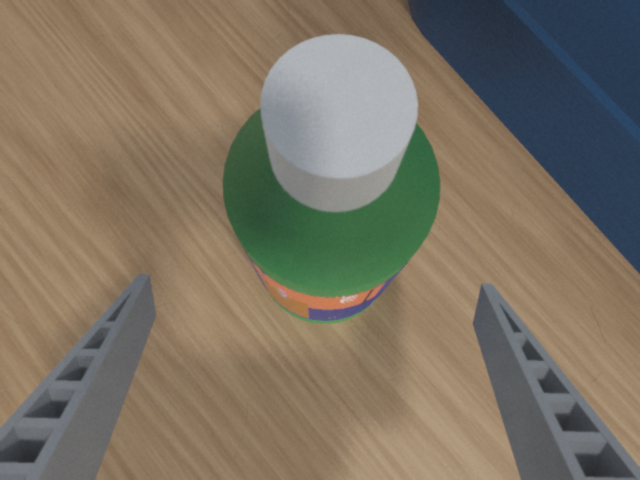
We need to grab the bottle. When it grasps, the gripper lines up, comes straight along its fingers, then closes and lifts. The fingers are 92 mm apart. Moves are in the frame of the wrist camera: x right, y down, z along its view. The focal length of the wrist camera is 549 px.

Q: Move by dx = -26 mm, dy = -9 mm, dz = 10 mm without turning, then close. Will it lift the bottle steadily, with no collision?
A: No

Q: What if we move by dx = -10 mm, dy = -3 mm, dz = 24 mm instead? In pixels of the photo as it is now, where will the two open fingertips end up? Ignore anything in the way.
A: [145, 278] and [426, 286]

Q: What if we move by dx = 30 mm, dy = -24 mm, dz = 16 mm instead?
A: [265, 214] and [557, 222]

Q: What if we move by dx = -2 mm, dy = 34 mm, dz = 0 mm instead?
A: [147, 414] and [470, 422]

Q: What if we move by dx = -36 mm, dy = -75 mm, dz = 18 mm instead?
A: [58, 52] and [348, 60]

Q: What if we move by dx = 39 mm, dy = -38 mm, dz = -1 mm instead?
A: [289, 160] and [614, 169]
